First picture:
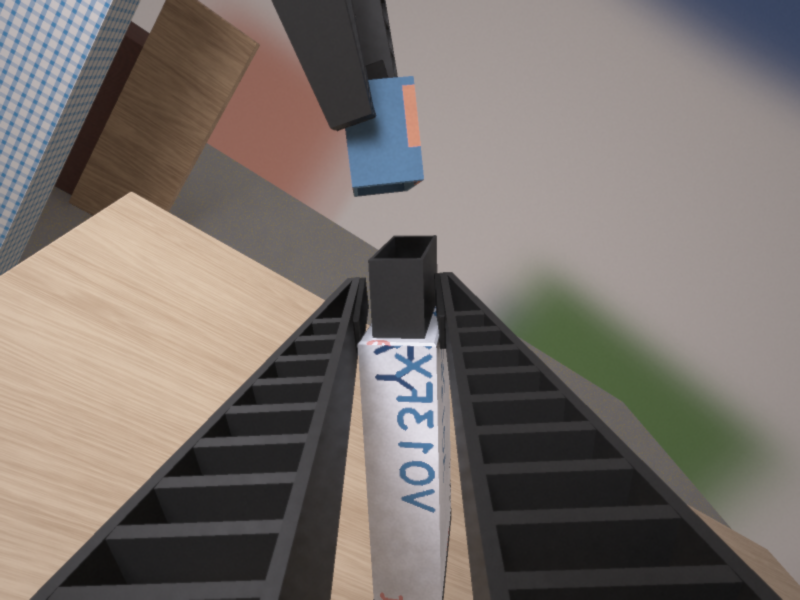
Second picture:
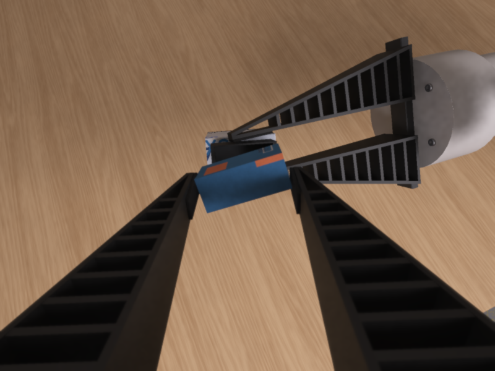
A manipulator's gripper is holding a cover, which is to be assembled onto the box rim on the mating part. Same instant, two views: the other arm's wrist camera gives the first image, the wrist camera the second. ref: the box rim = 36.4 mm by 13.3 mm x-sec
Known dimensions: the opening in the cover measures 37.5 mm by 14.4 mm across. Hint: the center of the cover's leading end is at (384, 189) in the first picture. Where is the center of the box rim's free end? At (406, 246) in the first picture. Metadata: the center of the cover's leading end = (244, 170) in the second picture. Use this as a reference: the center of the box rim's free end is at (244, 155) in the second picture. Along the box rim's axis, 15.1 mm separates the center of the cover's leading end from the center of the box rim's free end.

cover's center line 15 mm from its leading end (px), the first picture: (377, 132)
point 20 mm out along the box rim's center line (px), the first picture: (403, 170)
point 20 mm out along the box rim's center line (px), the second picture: (248, 160)
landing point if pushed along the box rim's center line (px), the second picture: (242, 166)
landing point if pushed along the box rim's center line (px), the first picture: (386, 245)
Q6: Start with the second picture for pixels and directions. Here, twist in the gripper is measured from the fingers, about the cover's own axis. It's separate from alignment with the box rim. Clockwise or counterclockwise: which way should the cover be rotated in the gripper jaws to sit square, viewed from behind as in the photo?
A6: Clockwise
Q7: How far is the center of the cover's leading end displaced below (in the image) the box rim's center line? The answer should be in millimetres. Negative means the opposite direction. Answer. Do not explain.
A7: 5.8
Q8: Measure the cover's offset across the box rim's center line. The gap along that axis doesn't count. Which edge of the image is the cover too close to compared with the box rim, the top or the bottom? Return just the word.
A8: bottom
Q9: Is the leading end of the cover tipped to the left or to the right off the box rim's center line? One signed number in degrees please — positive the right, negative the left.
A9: 6.2
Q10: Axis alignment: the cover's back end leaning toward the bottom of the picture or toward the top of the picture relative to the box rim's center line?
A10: down
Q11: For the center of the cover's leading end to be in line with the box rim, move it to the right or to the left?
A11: right
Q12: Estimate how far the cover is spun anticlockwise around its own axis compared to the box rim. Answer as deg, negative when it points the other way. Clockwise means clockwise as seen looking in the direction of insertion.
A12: 14.0
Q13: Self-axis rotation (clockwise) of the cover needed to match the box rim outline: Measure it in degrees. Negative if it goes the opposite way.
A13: 14.0
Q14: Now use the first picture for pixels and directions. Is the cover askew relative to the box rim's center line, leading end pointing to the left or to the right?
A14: right
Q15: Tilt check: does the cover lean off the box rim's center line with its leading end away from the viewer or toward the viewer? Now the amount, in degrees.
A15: 7.4° toward
